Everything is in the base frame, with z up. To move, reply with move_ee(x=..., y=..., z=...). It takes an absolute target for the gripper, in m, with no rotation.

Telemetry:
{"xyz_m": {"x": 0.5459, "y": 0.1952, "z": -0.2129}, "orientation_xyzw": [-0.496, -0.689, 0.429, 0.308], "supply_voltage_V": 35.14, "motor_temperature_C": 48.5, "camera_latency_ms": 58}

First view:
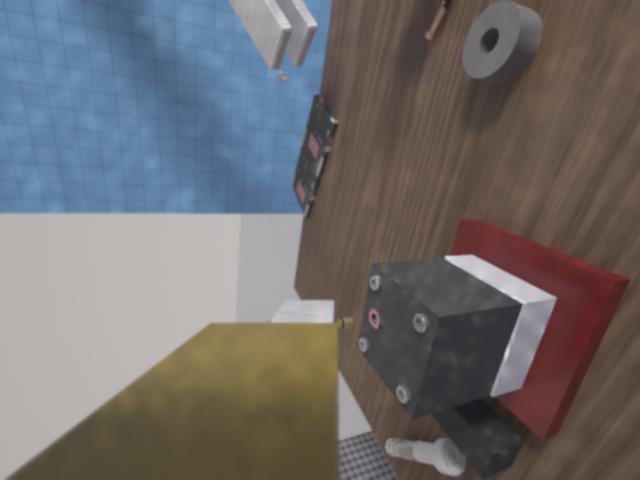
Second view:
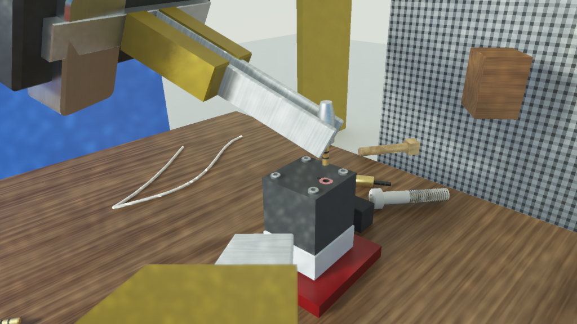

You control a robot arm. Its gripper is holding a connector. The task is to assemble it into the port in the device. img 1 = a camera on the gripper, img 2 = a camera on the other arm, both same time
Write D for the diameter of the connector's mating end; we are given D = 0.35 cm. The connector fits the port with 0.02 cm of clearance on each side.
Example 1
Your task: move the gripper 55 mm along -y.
move_ee(x=0.5459, y=0.1402, z=-0.2129)

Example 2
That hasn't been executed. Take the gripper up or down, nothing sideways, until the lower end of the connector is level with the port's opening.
move_ee(x=0.5459, y=0.1952, z=-0.2225)
